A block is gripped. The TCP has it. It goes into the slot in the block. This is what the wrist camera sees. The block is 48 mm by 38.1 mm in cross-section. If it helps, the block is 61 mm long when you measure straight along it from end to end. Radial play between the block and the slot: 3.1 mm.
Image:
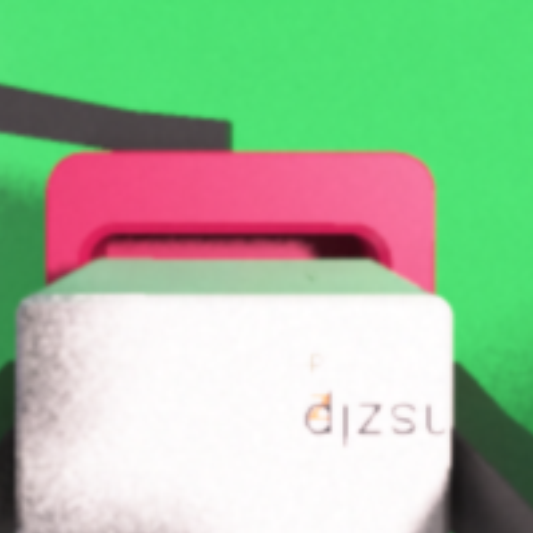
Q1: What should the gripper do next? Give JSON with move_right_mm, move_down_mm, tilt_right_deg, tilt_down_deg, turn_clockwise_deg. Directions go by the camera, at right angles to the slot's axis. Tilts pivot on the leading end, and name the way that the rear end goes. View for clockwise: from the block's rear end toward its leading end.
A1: {"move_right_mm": 0.2, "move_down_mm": 0.0, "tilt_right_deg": 0, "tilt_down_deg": 0, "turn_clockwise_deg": 0}
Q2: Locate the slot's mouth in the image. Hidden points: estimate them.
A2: (234, 353)
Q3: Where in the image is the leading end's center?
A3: (233, 374)
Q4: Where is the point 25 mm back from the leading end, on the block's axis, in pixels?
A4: (233, 404)
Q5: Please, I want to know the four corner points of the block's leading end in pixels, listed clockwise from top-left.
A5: (92, 263), (374, 264), (373, 485), (92, 484)
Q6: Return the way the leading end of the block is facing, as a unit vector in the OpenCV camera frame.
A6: [0.00, -0.03, 1.00]
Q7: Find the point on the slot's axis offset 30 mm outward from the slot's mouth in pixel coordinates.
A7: (234, 381)
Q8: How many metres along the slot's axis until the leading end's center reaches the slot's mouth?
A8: Hard to tell from nearly end-on: about 0.0120 to 0.0340 m. A look from the side would help.
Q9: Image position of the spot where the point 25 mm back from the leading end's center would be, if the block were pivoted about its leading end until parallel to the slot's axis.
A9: (233, 404)
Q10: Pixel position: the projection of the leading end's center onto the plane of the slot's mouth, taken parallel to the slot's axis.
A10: (233, 353)
